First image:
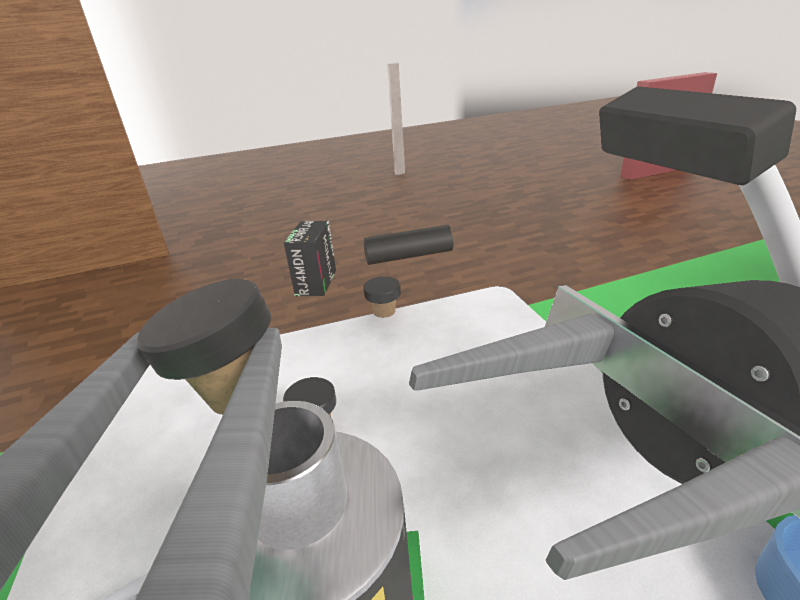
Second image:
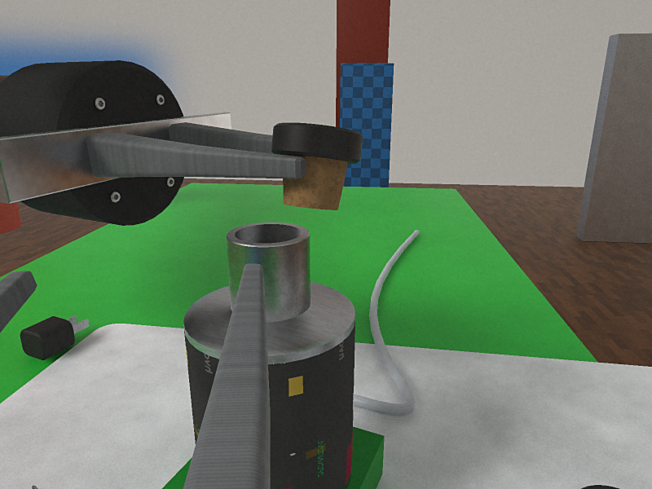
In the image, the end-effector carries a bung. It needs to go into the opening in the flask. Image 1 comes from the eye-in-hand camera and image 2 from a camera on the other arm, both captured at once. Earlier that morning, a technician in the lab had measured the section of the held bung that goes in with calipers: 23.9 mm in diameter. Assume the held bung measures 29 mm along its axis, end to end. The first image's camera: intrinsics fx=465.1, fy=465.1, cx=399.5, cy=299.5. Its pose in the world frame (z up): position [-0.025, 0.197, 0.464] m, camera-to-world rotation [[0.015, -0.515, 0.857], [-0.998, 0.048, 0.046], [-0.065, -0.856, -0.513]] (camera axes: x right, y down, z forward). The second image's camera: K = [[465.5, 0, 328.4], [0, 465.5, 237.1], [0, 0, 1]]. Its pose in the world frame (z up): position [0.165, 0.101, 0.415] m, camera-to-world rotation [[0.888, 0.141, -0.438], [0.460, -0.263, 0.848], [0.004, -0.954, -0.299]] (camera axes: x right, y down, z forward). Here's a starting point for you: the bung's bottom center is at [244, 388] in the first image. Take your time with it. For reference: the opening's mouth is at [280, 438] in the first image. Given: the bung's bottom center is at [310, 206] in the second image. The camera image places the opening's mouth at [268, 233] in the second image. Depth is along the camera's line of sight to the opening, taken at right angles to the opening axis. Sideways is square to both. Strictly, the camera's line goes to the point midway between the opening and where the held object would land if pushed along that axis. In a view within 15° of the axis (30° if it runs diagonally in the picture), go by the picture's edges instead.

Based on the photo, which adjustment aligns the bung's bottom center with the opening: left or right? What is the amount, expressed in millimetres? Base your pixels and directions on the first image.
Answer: right, 5.7 mm
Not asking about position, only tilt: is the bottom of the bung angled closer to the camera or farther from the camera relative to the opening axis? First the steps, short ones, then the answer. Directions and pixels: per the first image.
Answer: Bottom at [244, 388]
20 mm back along its center line: [212, 335]
If it were straight, that would be at [227, 334]
The difference has a component of 3.6 px farther from the camera
At about 1.86 px/mm, that's 3.6 / 1.86 = 1.9 mm
Its tail end leans asin(1.9 / 20) = 5° that way, so its bottom points closer to the camera
Final answer: closer
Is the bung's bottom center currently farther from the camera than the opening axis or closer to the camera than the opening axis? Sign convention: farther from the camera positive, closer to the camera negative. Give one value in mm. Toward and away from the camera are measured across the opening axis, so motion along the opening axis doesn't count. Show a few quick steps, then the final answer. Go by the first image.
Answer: The first image: bottom at [244, 388], opening at [280, 438]
The second image: bottom at [310, 206], opening at [268, 233]
Let g be the gap along the axis, d the offset away from the first image's camera, and s the offset to the right in the first image
s ≈ -5.7 mm
In the first image it looks 17.1 mm out along the axis: 0.72 g + 0.7 d + 0.02 s = 17.1
In the second image it looks 16.3 mm across the axis (right is positive): 0.99 d - 0.16 s = 16.3
Solving: g = 8.8 mm, d = 15.5 mm
Final answer: 15.5
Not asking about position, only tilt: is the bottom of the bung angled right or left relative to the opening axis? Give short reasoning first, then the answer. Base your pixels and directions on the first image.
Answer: Bottom at [244, 388]
20 mm back along its center line: [212, 335]
If it were straight, that would be at [227, 334]
The difference has a component of 14.7 px left
At about 3.87 px/mm, that's 14.7 / 3.87 = 3.8 mm
Its tail end leans asin(3.8 / 20) = 11° that way, so its bottom points right
Final answer: right
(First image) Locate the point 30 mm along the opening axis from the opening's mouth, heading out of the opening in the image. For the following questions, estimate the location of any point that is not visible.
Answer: [257, 354]
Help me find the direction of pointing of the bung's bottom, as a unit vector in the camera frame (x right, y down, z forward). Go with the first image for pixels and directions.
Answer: [0.28, 0.83, 0.49]
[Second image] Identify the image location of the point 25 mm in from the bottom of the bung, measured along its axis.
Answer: [317, 140]
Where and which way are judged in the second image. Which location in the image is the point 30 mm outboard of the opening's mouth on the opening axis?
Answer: [265, 152]
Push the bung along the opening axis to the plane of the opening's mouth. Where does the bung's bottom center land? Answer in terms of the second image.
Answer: [310, 229]
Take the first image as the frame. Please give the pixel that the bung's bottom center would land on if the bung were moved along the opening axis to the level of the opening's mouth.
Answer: [251, 410]
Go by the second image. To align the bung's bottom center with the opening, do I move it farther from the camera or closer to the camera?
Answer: closer
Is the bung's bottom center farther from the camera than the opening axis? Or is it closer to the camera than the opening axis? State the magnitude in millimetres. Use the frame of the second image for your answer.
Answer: farther, 3.9 mm
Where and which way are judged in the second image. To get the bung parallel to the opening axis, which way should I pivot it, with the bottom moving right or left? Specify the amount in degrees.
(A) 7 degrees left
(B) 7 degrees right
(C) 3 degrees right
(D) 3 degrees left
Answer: B
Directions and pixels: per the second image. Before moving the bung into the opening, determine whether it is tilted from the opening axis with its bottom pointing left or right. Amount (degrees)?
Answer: left, 7 degrees
